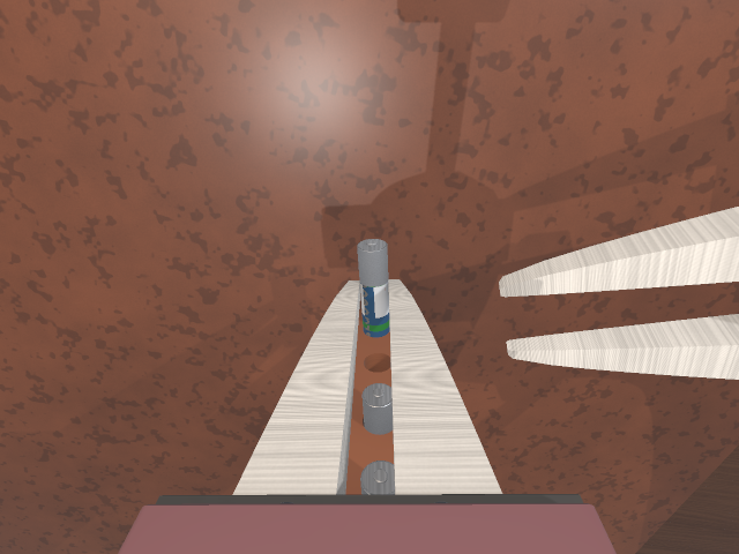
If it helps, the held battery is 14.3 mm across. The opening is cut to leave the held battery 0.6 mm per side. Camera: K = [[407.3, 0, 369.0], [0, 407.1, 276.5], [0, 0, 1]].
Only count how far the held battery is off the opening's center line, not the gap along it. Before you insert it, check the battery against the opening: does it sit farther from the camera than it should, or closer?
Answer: Farther
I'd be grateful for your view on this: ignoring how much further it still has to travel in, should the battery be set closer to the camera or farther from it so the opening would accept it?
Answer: closer
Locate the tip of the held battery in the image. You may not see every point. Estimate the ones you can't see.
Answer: (376, 329)
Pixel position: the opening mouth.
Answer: (377, 362)
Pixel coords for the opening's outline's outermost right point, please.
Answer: (392, 361)
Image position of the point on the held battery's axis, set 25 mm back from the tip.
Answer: (374, 289)
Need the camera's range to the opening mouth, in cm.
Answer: 22.3 cm
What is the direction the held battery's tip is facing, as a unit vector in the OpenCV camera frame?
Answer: [0.05, 0.87, 0.49]
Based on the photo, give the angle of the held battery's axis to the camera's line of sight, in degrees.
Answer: 52.9
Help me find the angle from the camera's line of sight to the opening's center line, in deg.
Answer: 49.1
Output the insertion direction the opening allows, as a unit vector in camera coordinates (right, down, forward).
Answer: [0.04, 0.87, 0.49]
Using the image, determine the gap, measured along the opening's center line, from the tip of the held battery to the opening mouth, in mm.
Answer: 17
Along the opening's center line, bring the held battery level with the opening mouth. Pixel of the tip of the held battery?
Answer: (377, 354)
